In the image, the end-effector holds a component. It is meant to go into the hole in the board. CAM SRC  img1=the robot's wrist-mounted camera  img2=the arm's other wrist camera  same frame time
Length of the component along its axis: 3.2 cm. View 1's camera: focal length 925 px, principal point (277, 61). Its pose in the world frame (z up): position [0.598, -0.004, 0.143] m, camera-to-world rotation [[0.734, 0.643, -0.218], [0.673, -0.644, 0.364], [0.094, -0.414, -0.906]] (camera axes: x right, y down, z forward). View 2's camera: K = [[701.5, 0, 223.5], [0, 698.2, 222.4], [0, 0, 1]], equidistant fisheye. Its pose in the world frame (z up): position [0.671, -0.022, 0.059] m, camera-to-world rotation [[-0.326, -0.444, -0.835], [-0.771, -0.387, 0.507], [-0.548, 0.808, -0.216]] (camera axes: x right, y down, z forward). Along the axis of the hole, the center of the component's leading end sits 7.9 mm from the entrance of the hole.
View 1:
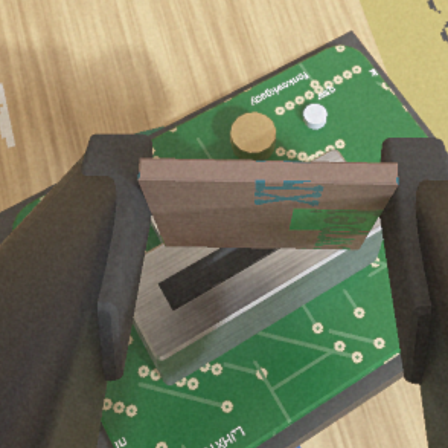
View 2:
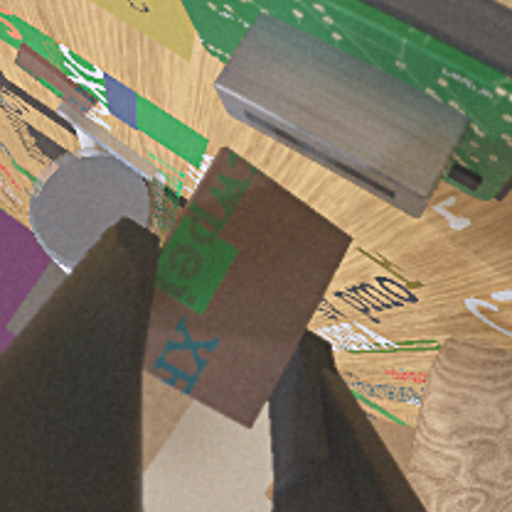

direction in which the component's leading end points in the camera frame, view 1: [-0.03, 0.38, 0.93]
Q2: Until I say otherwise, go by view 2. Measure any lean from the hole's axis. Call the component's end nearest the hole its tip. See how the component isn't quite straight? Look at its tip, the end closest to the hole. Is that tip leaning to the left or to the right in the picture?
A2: Left
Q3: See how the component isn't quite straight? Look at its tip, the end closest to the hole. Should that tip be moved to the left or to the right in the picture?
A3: Right
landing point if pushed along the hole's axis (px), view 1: (262, 261)
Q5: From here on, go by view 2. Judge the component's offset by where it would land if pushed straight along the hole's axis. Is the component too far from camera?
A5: No
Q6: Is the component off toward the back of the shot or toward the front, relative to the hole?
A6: Toward the front
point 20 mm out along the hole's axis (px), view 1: (251, 184)
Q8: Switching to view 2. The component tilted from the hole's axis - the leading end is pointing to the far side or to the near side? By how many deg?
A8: far side, 9.4°
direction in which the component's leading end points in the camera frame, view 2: [0.49, -0.84, 0.24]
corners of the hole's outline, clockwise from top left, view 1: (157, 283), (326, 187), (343, 211), (173, 311)
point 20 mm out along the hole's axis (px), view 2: (247, 268)
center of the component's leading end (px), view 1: (262, 240)
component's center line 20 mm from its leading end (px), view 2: (221, 314)
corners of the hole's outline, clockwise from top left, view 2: (242, 108), (395, 192), (394, 199), (246, 117)
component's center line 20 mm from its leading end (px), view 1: (265, 201)
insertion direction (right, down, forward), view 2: [0.53, -0.85, 0.07]
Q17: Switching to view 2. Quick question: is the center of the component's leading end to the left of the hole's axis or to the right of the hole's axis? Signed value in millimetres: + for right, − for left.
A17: -0.5
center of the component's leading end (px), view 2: (289, 193)
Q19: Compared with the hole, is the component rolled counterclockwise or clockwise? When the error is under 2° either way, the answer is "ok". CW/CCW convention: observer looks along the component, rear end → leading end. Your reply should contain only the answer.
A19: clockwise
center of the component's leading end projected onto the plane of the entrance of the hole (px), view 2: (317, 148)
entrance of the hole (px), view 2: (318, 153)
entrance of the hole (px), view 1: (252, 246)
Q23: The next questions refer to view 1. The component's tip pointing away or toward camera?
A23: away
